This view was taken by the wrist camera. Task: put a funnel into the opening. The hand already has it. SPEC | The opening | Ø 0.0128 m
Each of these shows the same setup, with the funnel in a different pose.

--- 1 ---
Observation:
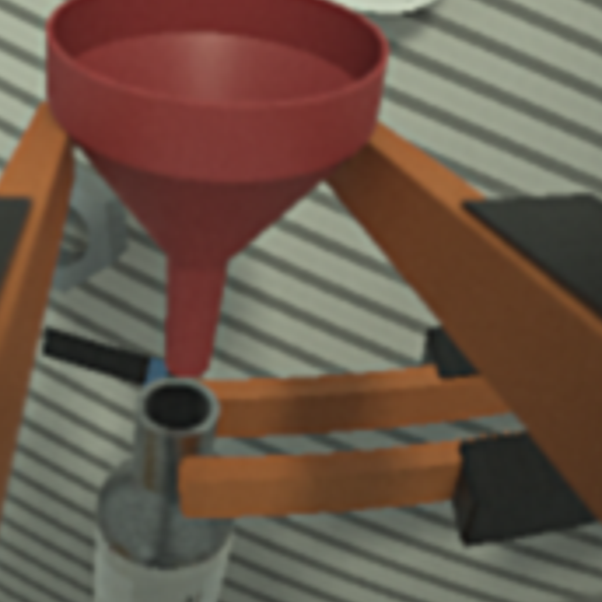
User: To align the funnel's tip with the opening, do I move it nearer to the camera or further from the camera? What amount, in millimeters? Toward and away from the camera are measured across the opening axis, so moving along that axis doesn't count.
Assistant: 0 mm
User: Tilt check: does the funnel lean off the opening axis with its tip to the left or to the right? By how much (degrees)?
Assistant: 0 degrees
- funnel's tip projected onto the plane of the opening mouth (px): (182, 405)

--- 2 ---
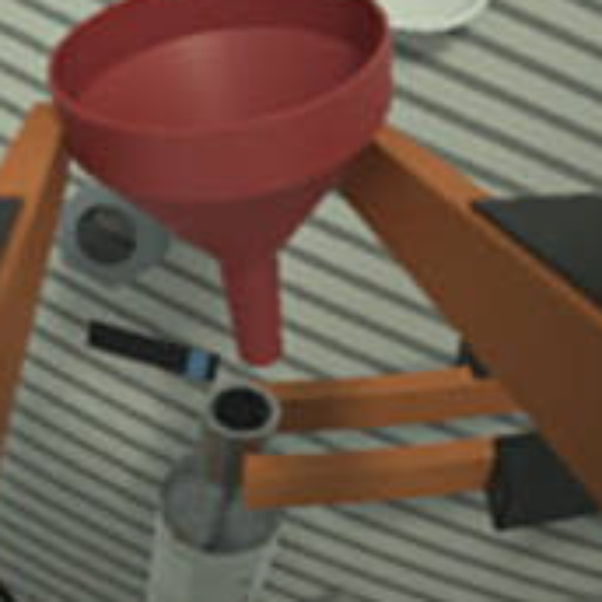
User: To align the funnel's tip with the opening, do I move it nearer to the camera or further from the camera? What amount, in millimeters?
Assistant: further, 6 mm
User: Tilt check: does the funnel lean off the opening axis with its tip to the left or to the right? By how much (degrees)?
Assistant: right, 12 degrees
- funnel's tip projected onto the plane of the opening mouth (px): (244, 431)

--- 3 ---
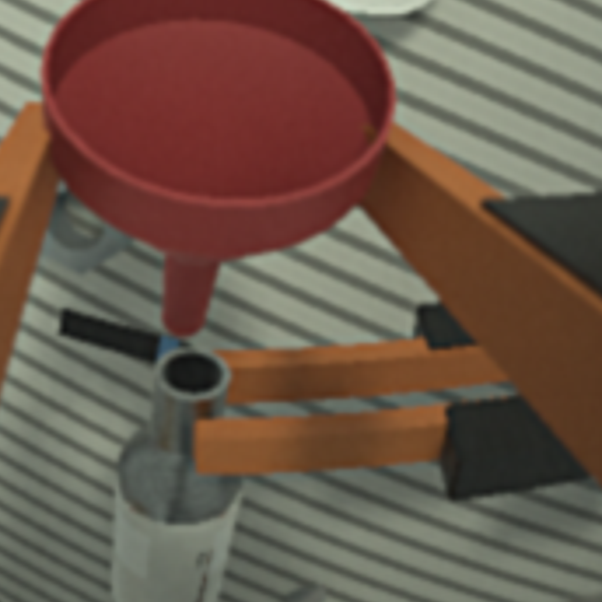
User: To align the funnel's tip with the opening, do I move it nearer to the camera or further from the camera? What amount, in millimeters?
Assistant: further, 4 mm
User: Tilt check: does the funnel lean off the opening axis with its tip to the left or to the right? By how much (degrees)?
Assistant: left, 2 degrees
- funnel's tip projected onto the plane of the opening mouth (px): (176, 385)

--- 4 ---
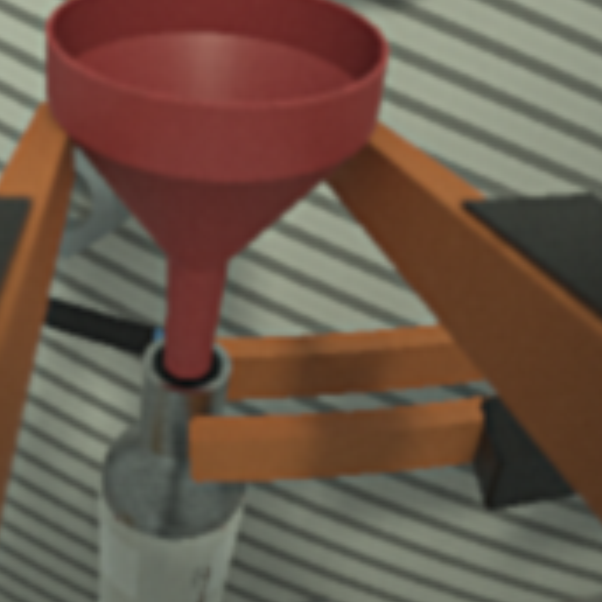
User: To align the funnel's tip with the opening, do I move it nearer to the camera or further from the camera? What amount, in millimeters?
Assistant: 0 mm
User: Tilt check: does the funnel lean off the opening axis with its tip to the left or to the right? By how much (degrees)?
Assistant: 0 degrees
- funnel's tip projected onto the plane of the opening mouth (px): (187, 363)

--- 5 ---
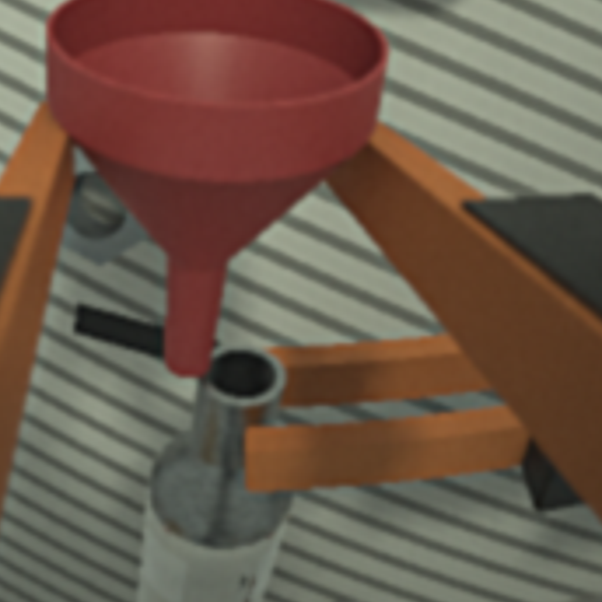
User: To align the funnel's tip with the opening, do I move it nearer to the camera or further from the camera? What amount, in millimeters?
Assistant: 0 mm
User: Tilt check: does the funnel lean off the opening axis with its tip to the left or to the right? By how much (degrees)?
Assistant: 0 degrees
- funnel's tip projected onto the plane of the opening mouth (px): (186, 366)

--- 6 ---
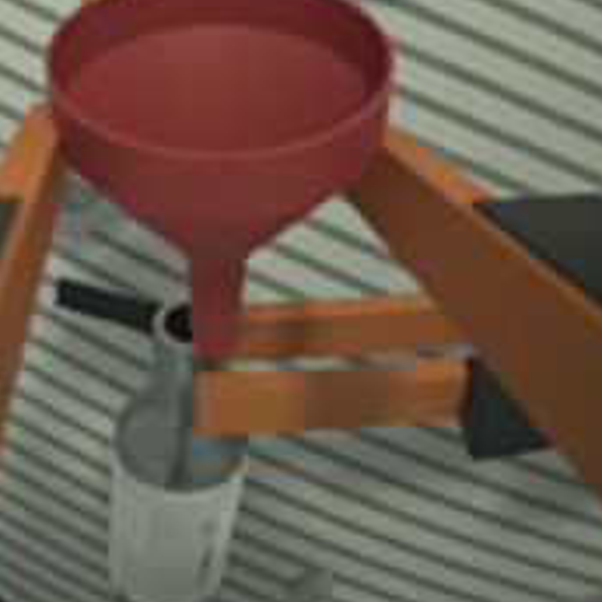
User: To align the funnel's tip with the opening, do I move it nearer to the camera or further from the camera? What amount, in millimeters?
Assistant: further, 8 mm
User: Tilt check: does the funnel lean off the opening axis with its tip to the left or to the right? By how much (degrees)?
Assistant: right, 4 degrees
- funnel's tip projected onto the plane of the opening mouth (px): (213, 351)
